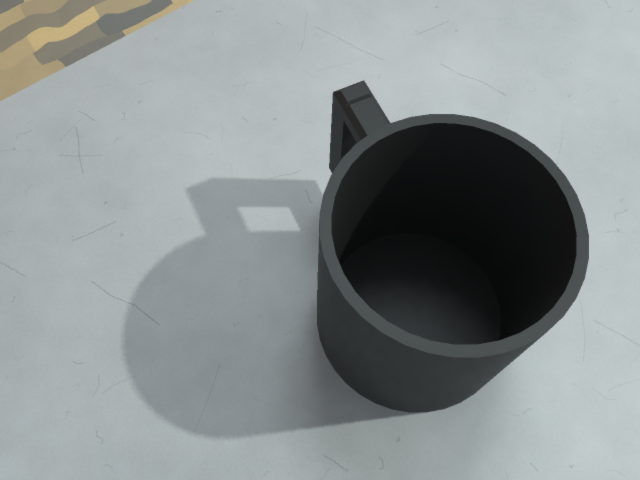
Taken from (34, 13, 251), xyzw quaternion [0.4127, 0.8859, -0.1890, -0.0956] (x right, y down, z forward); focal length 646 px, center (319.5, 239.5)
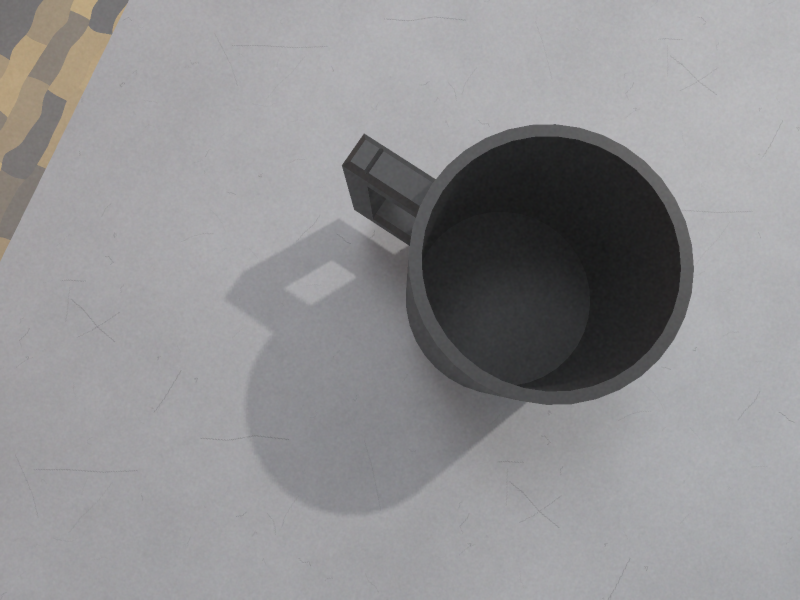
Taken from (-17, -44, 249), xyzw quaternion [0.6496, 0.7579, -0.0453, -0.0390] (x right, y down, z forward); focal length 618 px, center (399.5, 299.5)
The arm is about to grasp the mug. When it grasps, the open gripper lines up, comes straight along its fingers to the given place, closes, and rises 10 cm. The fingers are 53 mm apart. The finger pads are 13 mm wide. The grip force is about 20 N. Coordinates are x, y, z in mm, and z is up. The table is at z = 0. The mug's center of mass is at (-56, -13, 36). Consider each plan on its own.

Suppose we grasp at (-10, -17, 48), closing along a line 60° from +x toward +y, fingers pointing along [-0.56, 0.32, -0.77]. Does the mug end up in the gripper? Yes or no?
No

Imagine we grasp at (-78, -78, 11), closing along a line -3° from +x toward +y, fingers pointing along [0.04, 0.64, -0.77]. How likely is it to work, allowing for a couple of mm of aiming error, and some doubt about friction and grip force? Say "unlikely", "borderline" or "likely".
unlikely

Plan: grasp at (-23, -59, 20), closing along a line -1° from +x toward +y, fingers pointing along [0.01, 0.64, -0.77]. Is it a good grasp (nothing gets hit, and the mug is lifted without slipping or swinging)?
No.

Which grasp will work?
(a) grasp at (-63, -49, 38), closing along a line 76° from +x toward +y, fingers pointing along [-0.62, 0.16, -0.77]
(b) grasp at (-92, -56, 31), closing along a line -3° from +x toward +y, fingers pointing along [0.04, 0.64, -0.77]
(b)

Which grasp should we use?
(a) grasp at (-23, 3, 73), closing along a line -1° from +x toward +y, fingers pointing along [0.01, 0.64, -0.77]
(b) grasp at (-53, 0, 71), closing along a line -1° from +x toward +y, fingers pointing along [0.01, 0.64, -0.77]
(a)

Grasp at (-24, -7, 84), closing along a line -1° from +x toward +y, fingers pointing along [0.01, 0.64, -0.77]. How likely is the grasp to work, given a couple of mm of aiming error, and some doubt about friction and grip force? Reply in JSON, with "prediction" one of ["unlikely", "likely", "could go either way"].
{"prediction": "likely"}
